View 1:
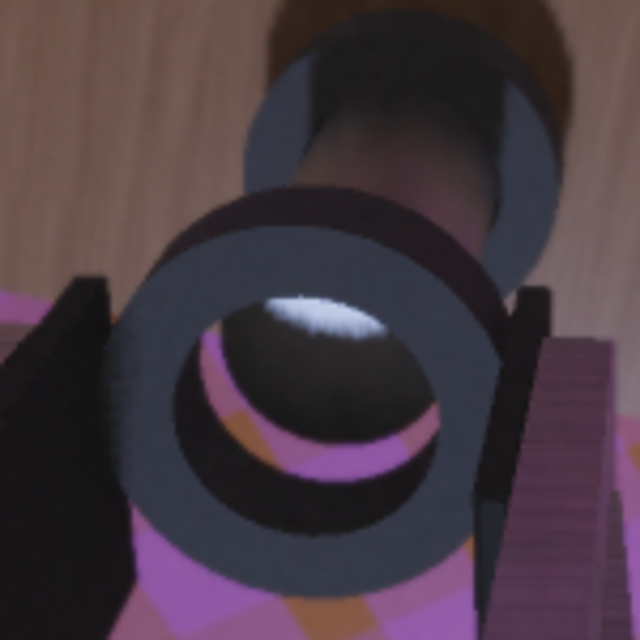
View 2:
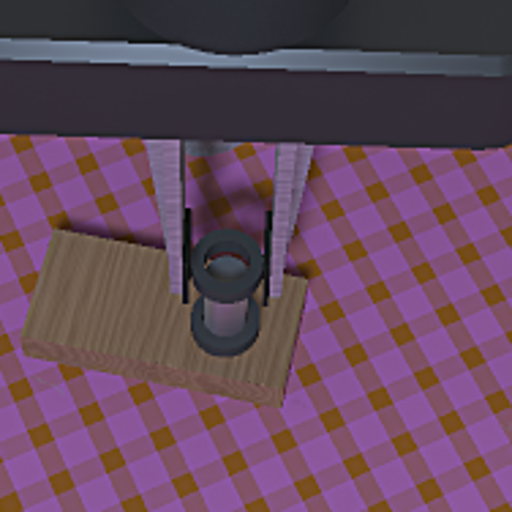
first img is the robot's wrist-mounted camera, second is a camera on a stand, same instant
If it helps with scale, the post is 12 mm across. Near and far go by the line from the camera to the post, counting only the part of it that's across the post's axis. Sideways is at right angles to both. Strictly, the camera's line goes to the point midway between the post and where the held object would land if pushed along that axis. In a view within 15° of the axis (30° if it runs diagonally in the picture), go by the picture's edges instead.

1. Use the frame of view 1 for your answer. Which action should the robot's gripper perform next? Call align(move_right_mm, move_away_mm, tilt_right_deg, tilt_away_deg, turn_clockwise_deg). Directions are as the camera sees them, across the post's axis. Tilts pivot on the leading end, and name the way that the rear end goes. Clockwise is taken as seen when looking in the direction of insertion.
align(-0.1, -0.3, 0, 0, 0)
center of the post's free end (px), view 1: [336, 342]
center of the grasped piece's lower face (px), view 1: [327, 368]
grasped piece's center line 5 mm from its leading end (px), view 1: [309, 411]
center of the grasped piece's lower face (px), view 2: [226, 271]
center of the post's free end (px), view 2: [226, 275]
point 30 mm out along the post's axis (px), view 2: [228, 221]
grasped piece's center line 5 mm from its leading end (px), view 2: [227, 263]
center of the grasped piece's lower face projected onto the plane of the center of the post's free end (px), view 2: [226, 276]
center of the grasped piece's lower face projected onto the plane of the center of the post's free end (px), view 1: [336, 347]
